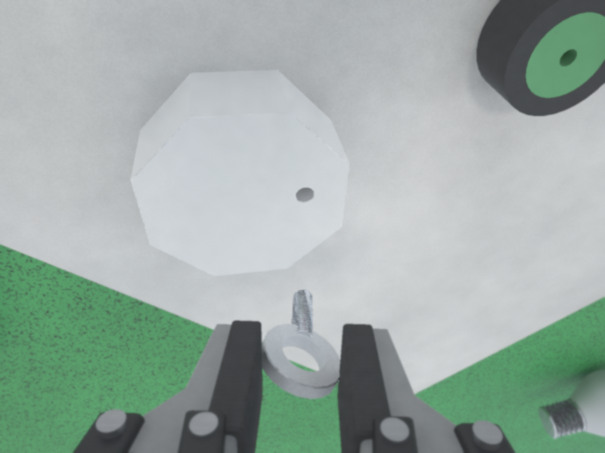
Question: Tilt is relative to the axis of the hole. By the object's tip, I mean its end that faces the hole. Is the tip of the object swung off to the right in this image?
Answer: Yes.
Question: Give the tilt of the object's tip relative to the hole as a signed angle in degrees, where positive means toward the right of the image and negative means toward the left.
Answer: +7°
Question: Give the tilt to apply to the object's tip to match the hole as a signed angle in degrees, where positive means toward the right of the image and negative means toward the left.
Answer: -7°
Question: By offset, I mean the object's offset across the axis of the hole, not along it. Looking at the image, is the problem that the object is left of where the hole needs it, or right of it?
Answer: It's left of it.
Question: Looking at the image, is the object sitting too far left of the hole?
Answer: Yes
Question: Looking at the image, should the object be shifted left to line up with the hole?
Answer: No
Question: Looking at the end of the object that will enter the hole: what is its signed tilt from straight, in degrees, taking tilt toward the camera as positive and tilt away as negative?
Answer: -21°
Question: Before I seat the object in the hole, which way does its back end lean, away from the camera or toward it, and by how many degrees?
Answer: Toward the camera, by 21 degrees.
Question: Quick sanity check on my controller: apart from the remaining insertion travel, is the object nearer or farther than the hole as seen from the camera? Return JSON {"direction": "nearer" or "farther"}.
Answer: {"direction": "farther"}
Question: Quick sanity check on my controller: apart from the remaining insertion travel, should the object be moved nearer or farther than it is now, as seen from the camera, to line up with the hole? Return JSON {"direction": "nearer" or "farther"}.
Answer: {"direction": "nearer"}
